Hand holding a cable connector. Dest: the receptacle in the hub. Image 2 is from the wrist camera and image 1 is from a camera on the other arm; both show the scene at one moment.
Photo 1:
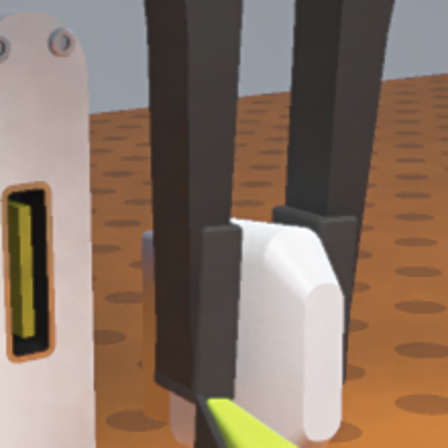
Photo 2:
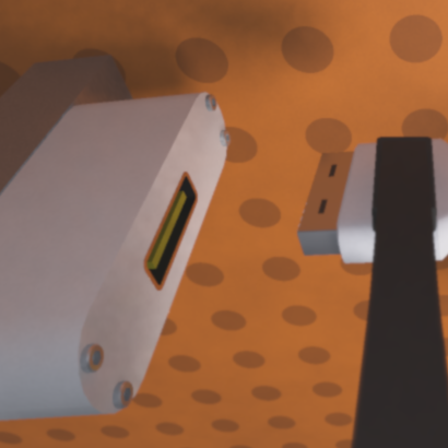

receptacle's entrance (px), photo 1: (28, 273)
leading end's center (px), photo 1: (160, 322)
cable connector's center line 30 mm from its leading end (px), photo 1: (293, 355)
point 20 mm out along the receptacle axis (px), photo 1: (92, 296)
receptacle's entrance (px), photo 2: (173, 227)
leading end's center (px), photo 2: (313, 200)
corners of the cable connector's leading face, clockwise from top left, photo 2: (321, 151), (327, 174), (304, 257), (295, 233)
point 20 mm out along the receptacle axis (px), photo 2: (255, 220)
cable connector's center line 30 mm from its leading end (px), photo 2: (442, 194)
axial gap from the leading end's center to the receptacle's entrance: 34 mm
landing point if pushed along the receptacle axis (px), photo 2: (170, 213)
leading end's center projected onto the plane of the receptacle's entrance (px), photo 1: (44, 279)

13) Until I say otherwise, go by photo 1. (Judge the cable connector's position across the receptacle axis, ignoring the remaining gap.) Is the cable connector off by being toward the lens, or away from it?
Away from the lens, 3 mm.

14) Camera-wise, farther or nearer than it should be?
Farther

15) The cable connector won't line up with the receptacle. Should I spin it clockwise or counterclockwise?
Spin it 3° counterclockwise.

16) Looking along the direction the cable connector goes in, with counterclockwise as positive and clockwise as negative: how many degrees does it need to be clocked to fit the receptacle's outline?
3°

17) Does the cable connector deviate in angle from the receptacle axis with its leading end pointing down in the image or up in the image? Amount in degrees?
down, 4°

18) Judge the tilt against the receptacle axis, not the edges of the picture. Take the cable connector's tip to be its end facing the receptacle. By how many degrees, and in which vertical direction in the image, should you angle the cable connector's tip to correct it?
4° up
